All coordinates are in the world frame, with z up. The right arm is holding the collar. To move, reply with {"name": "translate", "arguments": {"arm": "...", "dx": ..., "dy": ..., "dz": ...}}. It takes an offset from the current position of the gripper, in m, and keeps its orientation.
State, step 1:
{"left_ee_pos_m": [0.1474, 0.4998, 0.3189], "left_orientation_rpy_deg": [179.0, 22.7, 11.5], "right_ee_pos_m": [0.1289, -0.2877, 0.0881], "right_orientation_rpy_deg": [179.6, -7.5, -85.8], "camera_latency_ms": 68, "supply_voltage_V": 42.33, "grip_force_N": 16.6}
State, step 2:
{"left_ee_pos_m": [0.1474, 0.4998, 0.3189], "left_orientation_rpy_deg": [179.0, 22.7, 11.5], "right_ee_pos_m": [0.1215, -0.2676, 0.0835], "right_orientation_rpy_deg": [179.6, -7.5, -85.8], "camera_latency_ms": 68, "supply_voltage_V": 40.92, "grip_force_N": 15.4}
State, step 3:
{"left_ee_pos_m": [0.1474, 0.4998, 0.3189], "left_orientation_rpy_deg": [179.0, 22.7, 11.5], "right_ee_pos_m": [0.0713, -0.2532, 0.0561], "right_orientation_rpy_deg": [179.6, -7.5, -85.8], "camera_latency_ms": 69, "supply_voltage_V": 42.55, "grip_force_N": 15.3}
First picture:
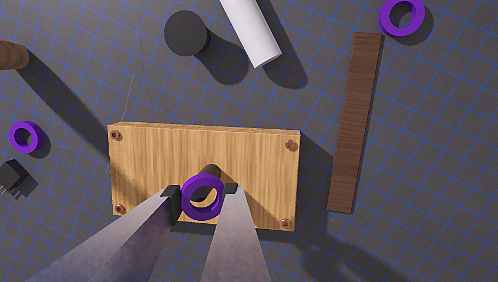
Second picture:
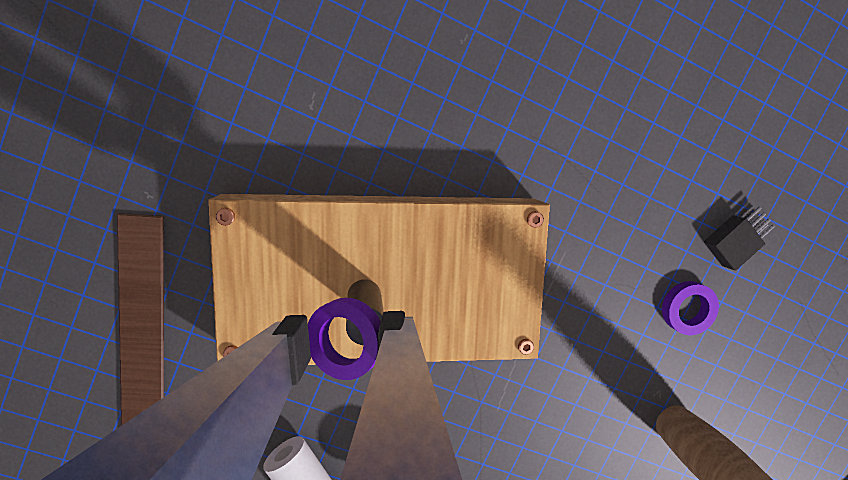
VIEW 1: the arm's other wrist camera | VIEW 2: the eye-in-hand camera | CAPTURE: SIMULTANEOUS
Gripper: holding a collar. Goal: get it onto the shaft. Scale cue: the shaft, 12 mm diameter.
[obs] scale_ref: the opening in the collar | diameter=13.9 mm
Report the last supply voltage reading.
42.55 V
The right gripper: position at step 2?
[0.1215, -0.2676, 0.0835]
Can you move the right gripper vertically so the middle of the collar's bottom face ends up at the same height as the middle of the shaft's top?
{"name": "translate", "arguments": {"arm": "right", "dx": 0.0000, "dy": 0.0000, "dz": -0.0050}}
